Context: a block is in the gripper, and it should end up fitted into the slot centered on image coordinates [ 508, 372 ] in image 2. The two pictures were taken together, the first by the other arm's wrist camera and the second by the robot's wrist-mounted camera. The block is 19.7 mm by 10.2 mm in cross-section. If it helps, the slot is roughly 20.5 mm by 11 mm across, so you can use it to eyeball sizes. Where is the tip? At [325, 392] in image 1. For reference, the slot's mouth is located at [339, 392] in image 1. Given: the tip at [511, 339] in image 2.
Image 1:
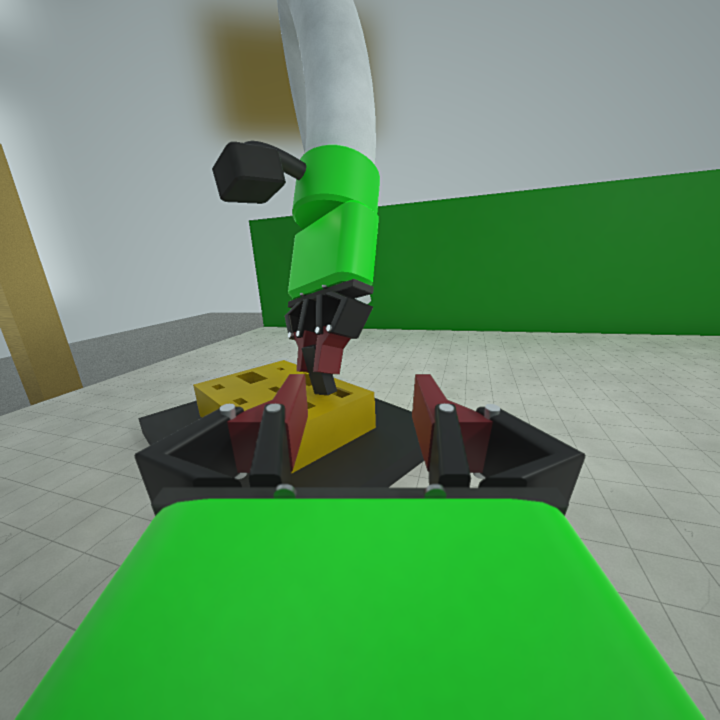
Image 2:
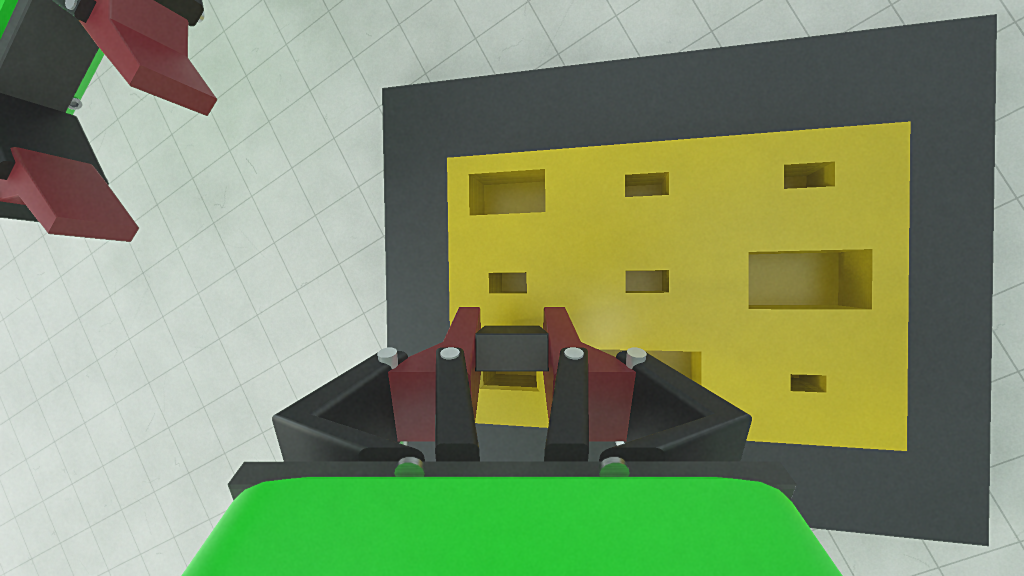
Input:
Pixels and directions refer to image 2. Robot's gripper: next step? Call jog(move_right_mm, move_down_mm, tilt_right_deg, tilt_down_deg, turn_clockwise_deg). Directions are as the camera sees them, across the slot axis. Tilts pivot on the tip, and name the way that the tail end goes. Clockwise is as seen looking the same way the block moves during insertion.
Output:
jog(-1.9, 12.7, -13, 4, 0)

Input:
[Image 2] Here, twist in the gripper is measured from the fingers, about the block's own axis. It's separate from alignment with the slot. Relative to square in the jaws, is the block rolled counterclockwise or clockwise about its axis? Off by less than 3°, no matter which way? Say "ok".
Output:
ok
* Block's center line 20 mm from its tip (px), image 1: [319, 370]
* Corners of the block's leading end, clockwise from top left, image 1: [315, 394], [323, 390], [336, 391], [327, 395]
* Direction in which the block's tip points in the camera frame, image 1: [0.24, 0.95, 0.17]
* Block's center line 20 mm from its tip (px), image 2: [511, 344]
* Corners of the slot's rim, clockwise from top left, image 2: [481, 356], [535, 358], [536, 388], [482, 385]
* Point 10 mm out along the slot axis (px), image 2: [502, 378]
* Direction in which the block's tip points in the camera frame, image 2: [0.00, 0.03, 1.00]
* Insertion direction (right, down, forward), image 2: [0.22, -0.03, 0.98]
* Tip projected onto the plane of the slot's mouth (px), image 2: [513, 338]
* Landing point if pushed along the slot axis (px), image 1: [326, 396]
